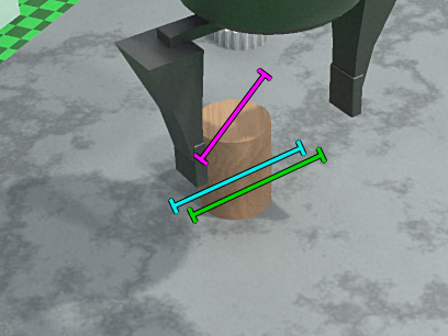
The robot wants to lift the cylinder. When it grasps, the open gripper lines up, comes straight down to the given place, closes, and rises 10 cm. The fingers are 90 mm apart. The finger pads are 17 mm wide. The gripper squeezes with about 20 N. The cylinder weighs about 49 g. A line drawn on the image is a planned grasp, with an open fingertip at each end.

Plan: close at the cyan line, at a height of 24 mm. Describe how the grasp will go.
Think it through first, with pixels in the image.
Open fingertips: [173, 206] and [301, 147]
Way in: clear.
The fingers overlap it by 32 mm from their tips.
Width at the pads: 42 mm
Once gripped, the pads press on it head-on.
Weight: about 49 g
Center of mass: [234, 159], 10 mm horizontally from the middle of where it's gripped
The pads can hold that.
Answer: It's held firmly, and lifts cleanly.
